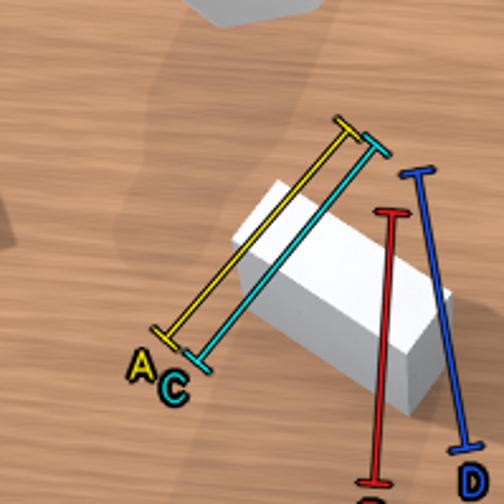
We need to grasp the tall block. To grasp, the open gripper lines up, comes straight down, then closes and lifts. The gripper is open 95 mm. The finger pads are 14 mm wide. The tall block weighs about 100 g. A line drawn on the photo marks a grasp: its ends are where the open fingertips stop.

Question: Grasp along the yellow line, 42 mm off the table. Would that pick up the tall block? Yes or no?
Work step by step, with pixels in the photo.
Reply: Open fingertips: (165, 338) and (348, 129)
Way in: clear.
The fingers overlap it by 22 mm from their tips.
Width at the pads: 24 mm
Once gripped, the pads press on it about 5° from head-on.
Weight: about 100 g
Center of mass: (344, 300), 33 mm horizontally from the middle of where it's gripped
The pads can hold that.
Answer: Yes
